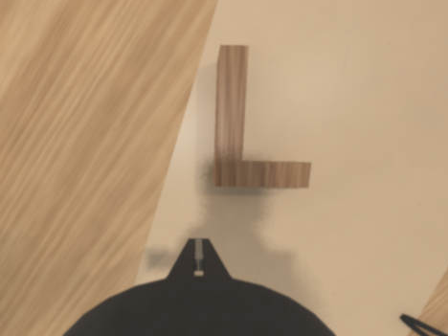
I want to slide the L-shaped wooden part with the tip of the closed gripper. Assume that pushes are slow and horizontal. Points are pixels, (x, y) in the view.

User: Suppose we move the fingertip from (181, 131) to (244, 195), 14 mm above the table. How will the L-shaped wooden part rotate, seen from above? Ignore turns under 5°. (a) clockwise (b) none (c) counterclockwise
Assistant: c
